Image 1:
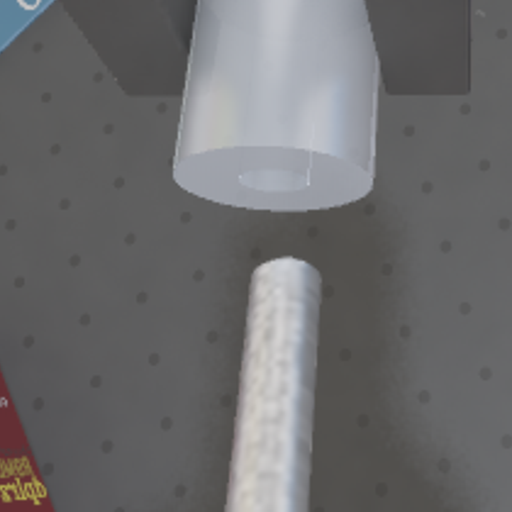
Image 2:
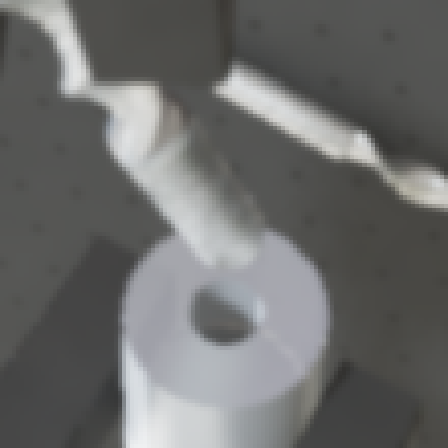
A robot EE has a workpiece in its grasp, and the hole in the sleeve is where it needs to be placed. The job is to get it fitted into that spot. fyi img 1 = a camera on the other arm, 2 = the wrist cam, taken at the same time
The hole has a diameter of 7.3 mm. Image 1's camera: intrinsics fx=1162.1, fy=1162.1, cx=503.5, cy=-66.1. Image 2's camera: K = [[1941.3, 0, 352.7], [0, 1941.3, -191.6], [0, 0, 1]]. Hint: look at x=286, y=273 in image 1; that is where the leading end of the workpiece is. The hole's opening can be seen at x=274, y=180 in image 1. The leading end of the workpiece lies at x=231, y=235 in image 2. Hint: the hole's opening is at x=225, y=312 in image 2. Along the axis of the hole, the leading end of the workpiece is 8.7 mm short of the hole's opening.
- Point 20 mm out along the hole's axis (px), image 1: x=254, y=384
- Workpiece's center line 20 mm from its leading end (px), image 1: x=270, y=467
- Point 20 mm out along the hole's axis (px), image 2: x=230, y=207
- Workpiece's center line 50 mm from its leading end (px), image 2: x=98, y=60
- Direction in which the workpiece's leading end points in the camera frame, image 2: [0.15, 0.46, 0.88]
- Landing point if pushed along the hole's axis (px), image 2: x=228, y=280
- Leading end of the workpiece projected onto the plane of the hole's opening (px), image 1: x=294, y=190
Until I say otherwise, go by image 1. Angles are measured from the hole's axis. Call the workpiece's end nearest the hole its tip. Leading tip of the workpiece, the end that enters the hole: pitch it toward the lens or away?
Toward the lens
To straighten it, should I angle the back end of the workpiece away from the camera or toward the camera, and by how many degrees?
Away from the camera, 20 degrees
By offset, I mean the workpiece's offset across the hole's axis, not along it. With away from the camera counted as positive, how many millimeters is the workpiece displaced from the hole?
3 mm
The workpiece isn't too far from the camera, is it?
Yes, it is.
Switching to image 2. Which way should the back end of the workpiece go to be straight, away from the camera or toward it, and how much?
Away from the camera, 15 degrees.
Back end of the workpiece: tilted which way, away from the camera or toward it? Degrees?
Toward the camera, 15°
